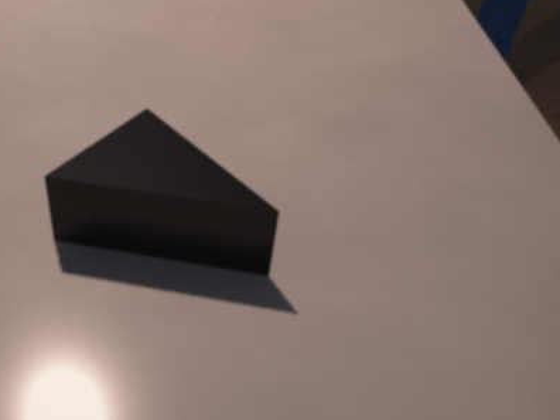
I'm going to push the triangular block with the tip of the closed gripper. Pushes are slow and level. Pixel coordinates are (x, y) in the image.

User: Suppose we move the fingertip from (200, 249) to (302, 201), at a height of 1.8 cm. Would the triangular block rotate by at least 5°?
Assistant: Yes
